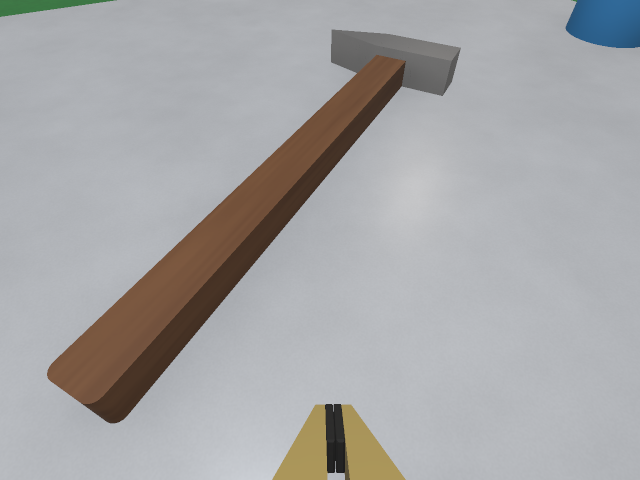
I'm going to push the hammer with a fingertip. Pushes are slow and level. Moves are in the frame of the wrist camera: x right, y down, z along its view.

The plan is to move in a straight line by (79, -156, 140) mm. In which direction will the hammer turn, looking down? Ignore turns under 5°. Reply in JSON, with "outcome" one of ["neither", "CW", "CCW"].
{"outcome": "CCW"}

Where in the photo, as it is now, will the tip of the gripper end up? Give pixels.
(447, 75)

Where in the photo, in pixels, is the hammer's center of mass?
(388, 73)

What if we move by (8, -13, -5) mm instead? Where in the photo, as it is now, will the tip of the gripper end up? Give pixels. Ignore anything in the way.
(365, 377)

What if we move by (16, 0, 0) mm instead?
(392, 417)

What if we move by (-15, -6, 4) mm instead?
(279, 389)
